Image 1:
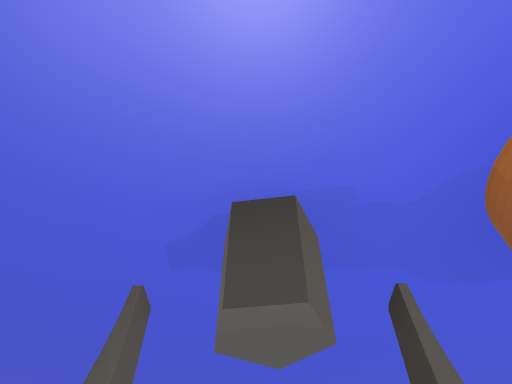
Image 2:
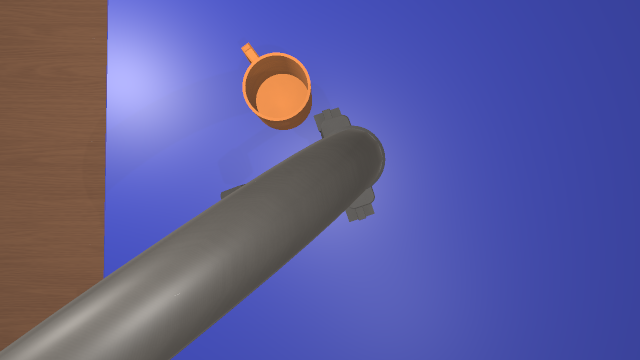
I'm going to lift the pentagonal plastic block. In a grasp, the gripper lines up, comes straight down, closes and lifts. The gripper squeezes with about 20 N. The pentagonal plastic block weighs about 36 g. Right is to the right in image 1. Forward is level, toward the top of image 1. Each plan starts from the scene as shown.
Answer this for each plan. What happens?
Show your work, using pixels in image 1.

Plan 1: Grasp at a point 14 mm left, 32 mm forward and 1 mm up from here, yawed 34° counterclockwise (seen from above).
Open fingertips: (127, 288) and (360, 171)
Their height above the table: 19 mm
Way in: clear.
The fingers overlap it by 25 mm from their tips.
They meet a corner or a slope.
That's too steep for friction to hold.
Answer: It slips out as the fingers close.

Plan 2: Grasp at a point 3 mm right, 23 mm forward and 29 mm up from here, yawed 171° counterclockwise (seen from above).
Open fingertips: (112, 317) and (441, 344)
Their height above the table: 47 mm
Way in: clear.
Between the pads: nothing. They close 2 mm short of it.
Answer: The fingers miss it, and close on air.

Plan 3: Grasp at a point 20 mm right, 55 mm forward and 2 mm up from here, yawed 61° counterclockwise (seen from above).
Open fingertips: (265, 273) and (480, 25)
Their height above the table: 20 mm
Way in: a finger hits the pentagonal plastic block at (243, 337).
Answer: A finger hits the pentagonal plastic block on the way in.

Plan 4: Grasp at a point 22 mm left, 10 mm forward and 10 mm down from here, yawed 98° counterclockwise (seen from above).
Open fingertips: (175, 154) and (234, 322)
Their height above the table: 8 mm
Way in: clear.
The fingers overlap it by 37 mm from their tips.
They only catch its edge, so the first finger pushes it aside.
Answer: A finger catches its edge, and pushes it aside.
